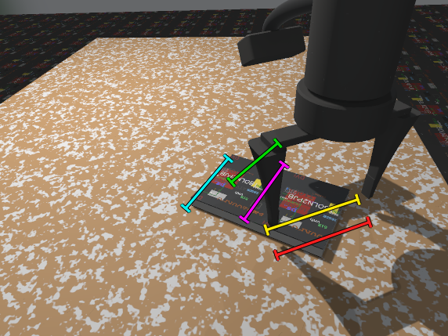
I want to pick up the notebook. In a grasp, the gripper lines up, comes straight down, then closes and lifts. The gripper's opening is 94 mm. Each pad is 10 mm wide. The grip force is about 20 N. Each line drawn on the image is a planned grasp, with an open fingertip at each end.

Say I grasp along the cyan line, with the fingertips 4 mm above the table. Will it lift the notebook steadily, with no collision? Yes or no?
No
